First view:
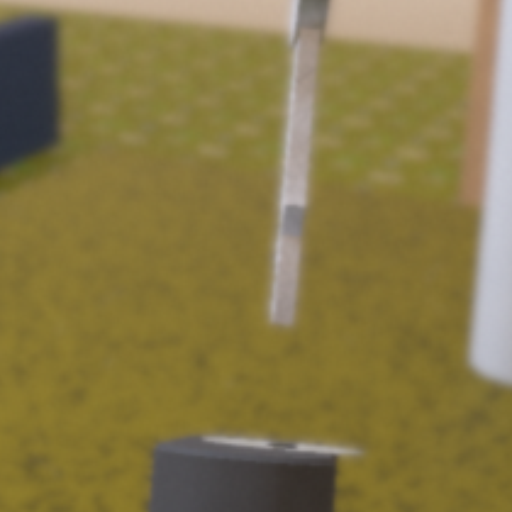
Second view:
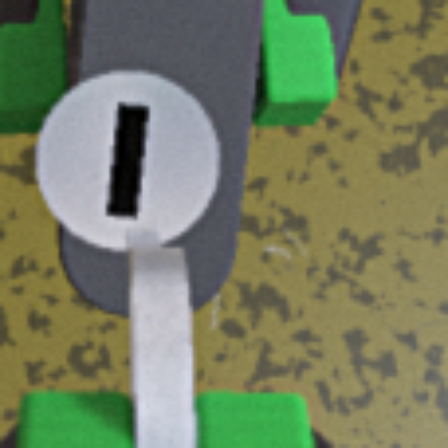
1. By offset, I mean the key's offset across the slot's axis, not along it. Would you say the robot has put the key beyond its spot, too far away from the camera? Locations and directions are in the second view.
Yes
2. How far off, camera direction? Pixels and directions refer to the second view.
3.6 mm too far from the camera.
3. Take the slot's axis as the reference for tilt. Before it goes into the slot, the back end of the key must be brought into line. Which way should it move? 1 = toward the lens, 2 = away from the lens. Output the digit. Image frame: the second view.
2
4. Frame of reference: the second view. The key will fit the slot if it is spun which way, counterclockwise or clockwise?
clockwise
